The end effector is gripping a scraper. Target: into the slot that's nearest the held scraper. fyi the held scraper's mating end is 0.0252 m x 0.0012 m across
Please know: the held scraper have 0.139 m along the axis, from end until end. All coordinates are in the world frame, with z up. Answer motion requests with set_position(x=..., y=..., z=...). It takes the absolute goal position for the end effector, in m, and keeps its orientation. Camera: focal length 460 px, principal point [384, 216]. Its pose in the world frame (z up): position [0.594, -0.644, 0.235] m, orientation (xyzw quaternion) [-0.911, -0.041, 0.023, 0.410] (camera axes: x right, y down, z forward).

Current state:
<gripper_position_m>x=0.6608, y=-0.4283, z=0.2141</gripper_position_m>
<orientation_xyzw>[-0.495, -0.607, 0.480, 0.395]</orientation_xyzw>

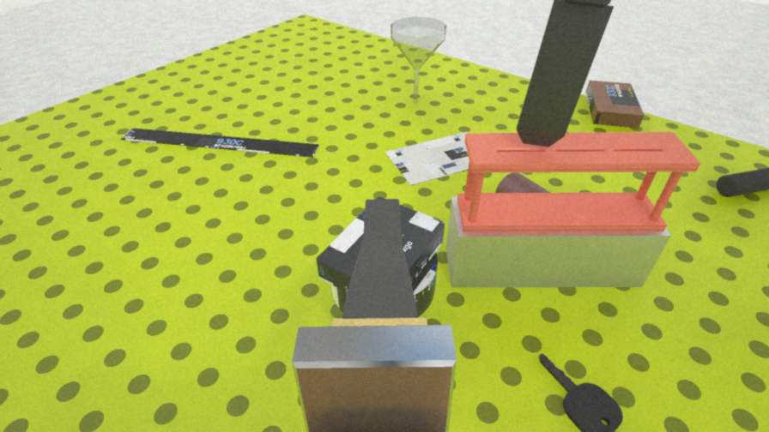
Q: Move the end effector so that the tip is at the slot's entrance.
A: set_position(x=0.6538, y=-0.4288, z=0.2112)
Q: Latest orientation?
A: [-0.495, -0.607, 0.480, 0.395]
